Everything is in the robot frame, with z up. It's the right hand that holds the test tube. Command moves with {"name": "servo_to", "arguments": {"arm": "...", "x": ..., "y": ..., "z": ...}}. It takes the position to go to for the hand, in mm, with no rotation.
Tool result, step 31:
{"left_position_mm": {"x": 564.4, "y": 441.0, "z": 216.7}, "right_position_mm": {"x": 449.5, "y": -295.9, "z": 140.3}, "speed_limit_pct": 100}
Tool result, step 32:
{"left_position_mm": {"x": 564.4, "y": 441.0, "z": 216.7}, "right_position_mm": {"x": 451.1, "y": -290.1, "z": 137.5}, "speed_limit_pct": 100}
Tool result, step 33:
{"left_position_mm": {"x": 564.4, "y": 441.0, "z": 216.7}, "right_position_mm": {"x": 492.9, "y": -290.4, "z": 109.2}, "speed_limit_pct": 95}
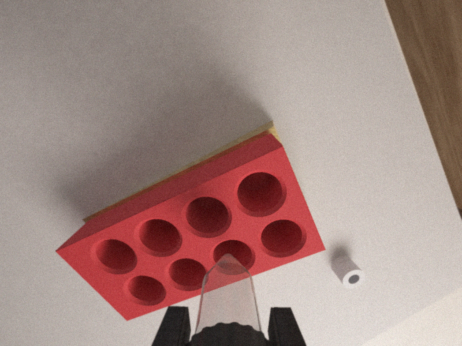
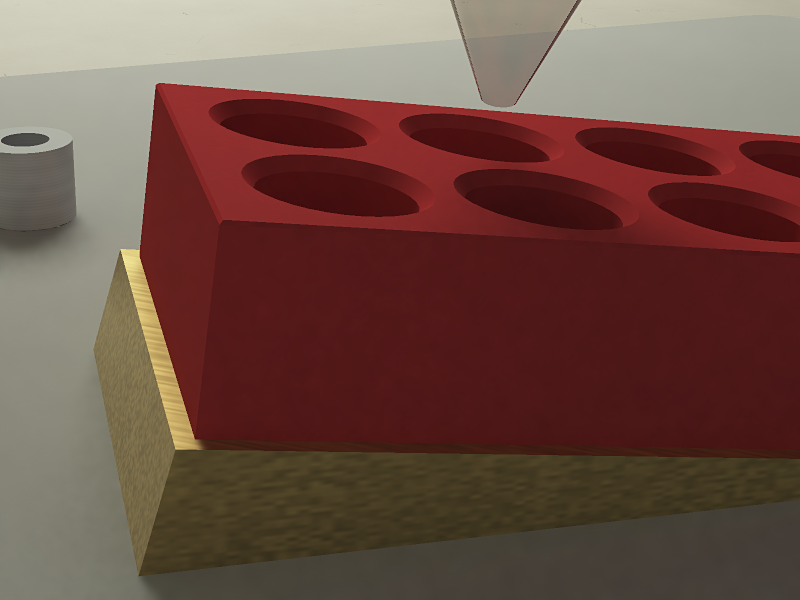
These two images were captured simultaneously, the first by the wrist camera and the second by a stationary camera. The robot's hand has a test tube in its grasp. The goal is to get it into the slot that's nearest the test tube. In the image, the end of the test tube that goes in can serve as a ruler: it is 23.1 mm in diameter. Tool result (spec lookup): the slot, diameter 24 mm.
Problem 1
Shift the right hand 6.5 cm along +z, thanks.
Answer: {"name": "servo_to", "arguments": {"arm": "right", "x": 492.9, "y": -290.4, "z": 174.2}}

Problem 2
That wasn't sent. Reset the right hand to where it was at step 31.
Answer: {"name": "servo_to", "arguments": {"arm": "right", "x": 449.5, "y": -295.9, "z": 140.3}}
